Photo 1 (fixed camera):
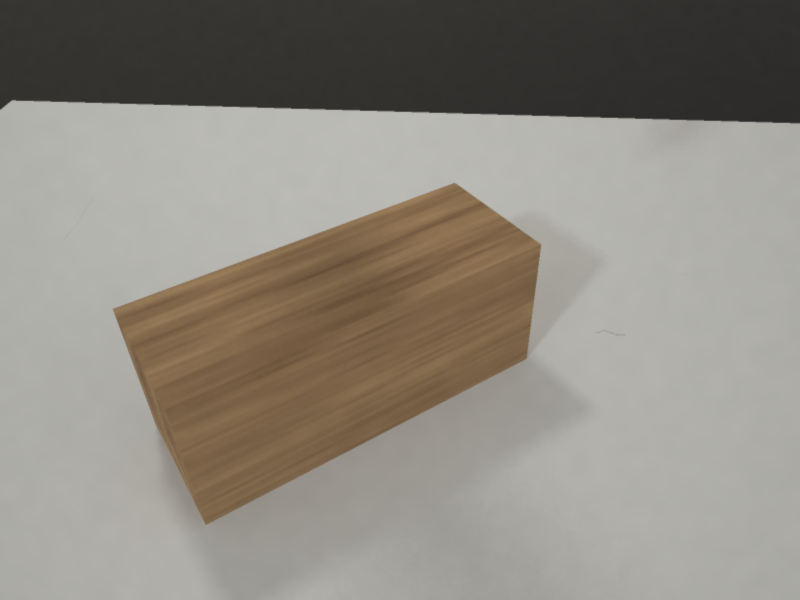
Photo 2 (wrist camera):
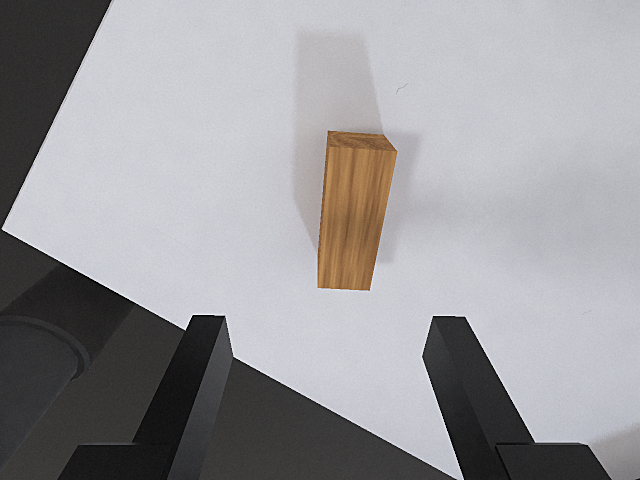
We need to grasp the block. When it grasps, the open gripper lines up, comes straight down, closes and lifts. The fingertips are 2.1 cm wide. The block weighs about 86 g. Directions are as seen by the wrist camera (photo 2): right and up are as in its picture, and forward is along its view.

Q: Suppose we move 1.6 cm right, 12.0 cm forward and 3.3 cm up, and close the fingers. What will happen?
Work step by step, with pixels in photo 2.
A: Open fingertips: [298, 241] and [393, 242]
Their height above the table: 1.0 cm
Way in: clear.
The fingers overlap it by 3.0 cm from their tips.
Width at the pads: 3.6 cm
Once gripped, the pads press on it head-on.
Weight: about 86 g
Center of mass: [349, 213], 2.9 cm horizontally from the middle of where it's gripped
The pads can hold that.
Answer: It's held firmly, and lifts cleanly.

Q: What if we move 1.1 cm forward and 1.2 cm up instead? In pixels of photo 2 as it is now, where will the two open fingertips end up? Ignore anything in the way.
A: [237, 297] and [417, 298]
